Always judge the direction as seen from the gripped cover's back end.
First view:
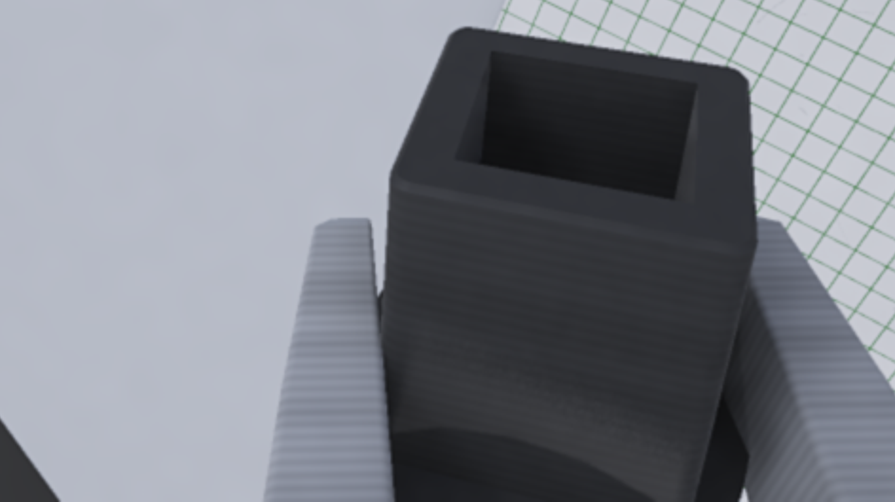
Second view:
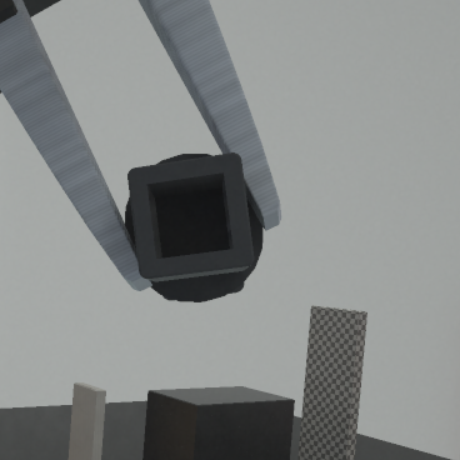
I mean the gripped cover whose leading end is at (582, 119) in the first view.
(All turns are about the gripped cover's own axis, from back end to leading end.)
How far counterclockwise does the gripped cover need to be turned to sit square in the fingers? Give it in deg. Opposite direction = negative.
-19
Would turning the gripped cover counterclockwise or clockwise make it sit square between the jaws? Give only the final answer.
clockwise
